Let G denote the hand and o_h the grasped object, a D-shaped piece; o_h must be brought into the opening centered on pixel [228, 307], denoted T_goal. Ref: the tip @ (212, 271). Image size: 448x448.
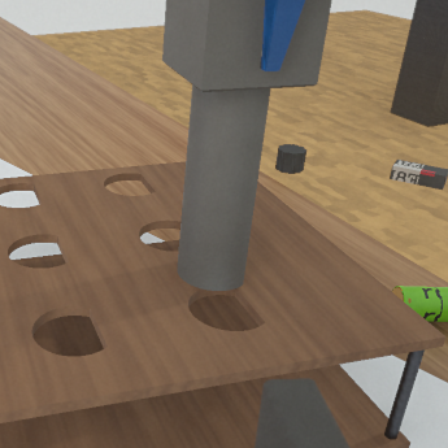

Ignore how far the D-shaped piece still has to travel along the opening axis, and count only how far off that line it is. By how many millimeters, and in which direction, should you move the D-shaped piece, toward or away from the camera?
24 mm toward the camera
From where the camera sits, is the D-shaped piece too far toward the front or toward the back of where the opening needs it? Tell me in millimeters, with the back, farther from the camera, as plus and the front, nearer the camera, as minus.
+24 mm
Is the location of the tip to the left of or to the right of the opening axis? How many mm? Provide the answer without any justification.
Left, 8 mm
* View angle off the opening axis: 57 deg
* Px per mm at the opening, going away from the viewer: 1.4
